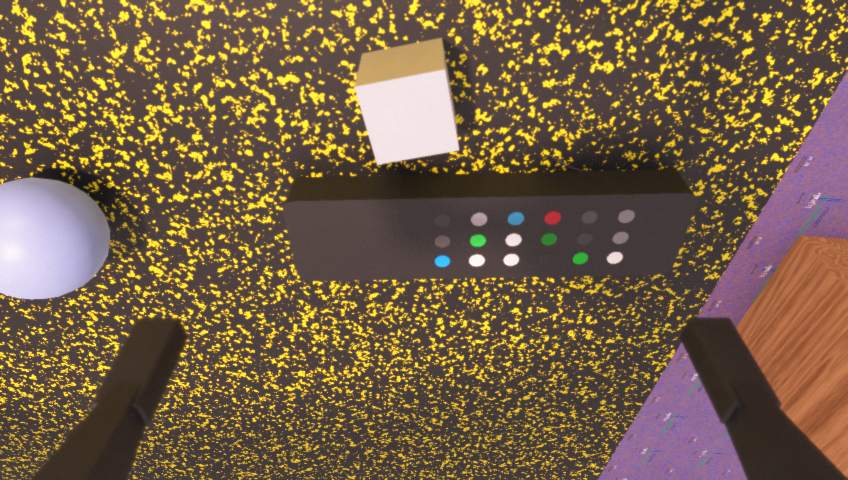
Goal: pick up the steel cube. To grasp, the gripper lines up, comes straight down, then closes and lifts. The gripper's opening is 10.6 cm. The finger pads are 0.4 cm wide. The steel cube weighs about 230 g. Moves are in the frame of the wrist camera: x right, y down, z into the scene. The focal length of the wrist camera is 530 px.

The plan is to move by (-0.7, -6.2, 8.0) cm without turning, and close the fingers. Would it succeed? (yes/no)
yes

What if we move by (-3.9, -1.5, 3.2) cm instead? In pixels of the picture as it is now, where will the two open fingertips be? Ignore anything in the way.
(93, 252) and (482, 252)

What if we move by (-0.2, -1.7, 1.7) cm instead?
(206, 245) and (639, 245)

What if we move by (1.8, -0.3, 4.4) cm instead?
(312, 292) and (669, 292)

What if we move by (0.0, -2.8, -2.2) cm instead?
(126, 185) and (745, 186)

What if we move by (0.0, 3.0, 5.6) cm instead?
(264, 391) and (596, 391)

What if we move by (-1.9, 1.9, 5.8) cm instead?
(205, 357) and (535, 356)

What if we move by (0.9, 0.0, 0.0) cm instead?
(227, 329) and (725, 328)
